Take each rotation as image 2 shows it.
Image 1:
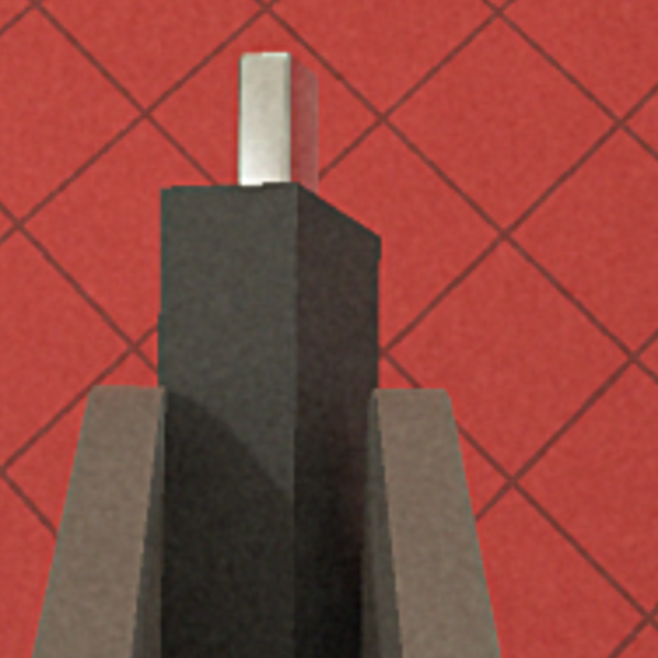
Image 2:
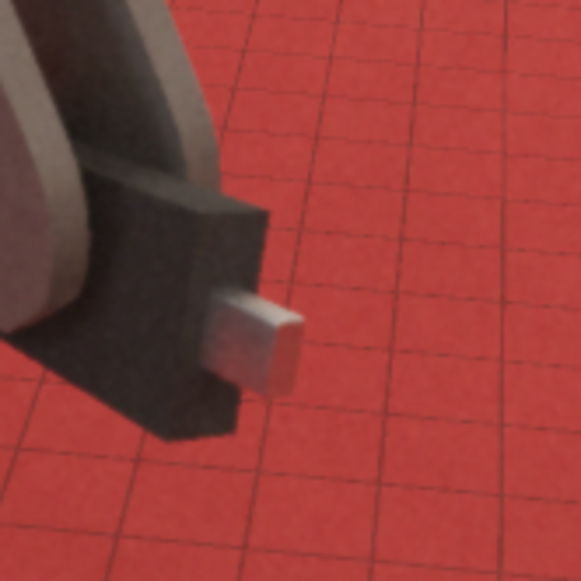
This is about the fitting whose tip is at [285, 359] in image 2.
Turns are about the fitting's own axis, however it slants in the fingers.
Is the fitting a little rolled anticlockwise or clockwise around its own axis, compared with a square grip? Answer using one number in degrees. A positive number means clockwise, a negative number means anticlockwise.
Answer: 16

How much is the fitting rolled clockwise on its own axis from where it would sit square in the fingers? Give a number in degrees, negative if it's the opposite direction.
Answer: 16
